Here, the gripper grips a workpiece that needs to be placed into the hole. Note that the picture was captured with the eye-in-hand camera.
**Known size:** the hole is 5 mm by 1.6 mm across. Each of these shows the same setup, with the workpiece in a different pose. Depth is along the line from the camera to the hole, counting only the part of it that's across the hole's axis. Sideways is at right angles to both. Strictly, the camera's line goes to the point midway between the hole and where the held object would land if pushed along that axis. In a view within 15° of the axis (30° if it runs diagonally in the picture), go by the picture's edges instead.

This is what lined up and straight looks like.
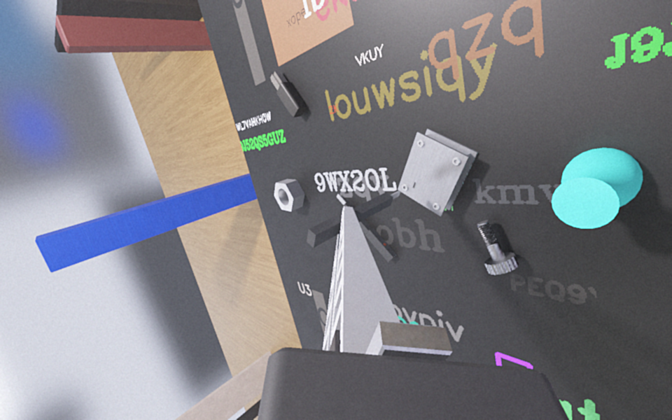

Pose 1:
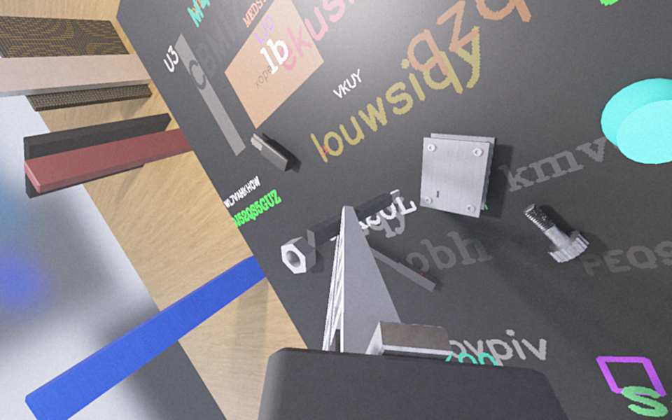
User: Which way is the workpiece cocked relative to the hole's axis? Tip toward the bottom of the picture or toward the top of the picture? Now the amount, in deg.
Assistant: 7.5° down

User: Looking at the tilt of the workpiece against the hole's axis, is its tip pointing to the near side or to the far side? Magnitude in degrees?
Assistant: 5.5° to the near side

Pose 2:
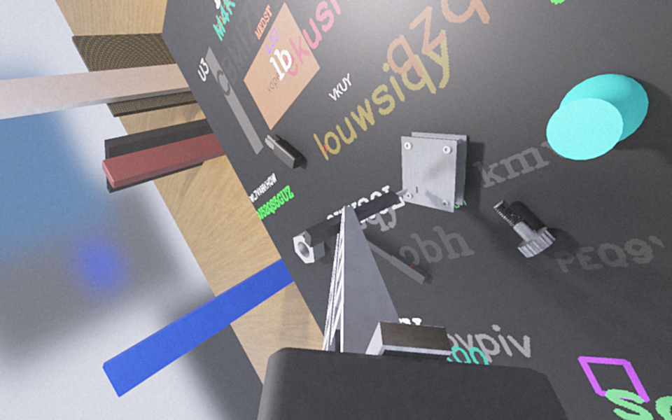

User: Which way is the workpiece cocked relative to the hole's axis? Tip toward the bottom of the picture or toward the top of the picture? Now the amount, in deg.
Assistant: 4.3° down

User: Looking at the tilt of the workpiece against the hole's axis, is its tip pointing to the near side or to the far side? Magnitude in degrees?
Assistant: 6.6° to the near side

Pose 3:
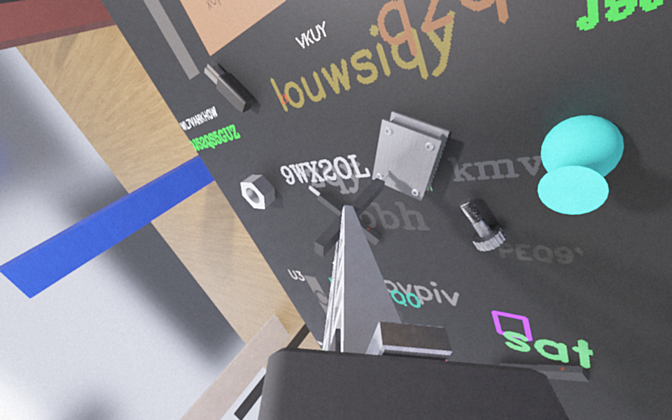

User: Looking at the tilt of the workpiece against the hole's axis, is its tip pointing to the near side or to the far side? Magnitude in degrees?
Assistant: 0.3° to the near side

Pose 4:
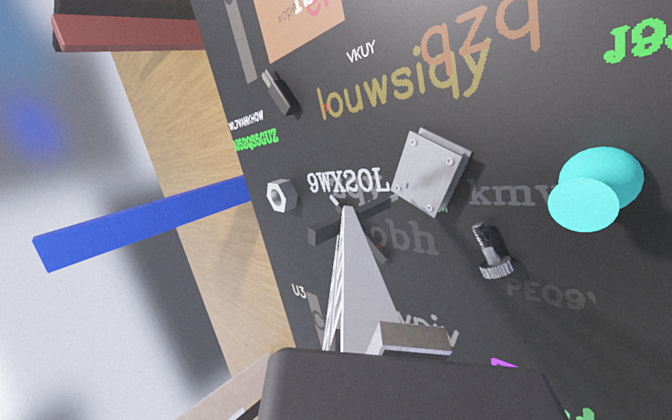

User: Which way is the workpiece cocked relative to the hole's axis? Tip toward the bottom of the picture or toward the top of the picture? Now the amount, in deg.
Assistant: 1.4° down

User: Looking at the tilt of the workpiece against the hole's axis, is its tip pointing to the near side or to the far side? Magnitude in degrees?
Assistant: 2.6° to the far side

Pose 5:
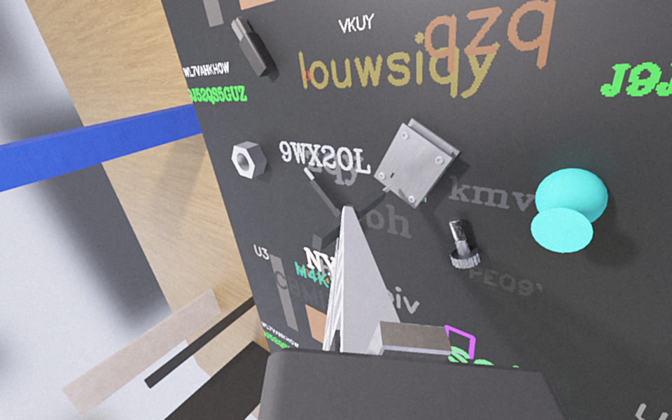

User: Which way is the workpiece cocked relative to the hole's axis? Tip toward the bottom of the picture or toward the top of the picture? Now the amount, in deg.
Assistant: 0.0°

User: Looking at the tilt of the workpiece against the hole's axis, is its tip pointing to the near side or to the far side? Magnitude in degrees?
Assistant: 1.6° to the far side

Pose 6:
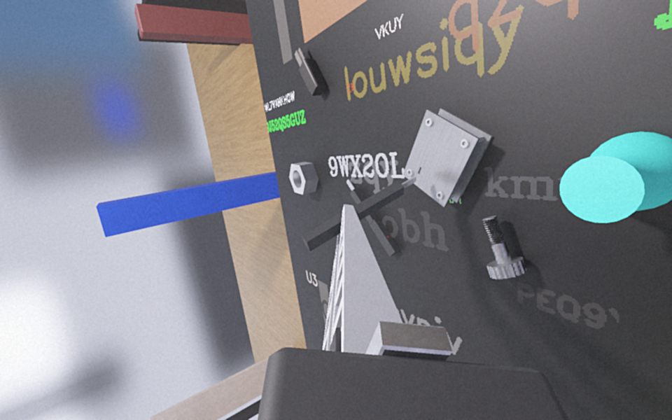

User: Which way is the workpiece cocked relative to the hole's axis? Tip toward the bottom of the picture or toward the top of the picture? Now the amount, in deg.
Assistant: 14.6° up

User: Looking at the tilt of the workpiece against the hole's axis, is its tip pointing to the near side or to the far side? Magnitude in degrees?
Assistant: 14.7° to the near side
